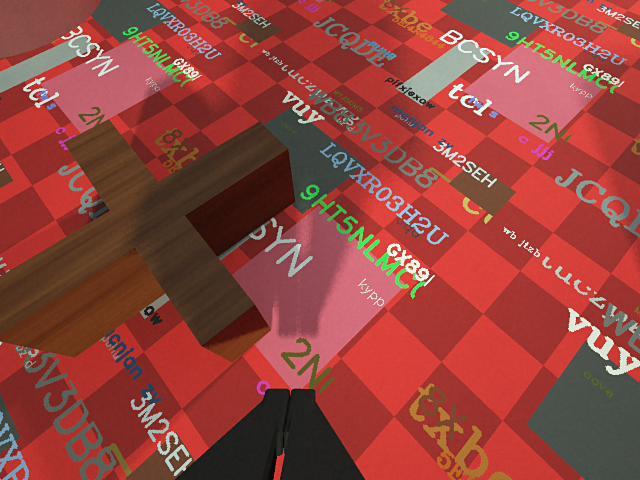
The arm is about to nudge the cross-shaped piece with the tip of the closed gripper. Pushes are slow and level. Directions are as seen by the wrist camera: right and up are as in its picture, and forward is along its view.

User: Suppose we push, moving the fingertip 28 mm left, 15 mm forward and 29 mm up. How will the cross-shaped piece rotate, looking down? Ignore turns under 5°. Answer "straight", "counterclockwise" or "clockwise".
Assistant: straight

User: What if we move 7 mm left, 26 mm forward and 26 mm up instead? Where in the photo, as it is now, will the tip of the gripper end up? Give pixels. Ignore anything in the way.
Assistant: (278, 300)

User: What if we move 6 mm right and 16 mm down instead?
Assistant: (310, 452)

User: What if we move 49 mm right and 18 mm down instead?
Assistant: (449, 458)

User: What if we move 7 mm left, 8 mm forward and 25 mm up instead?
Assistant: (270, 313)
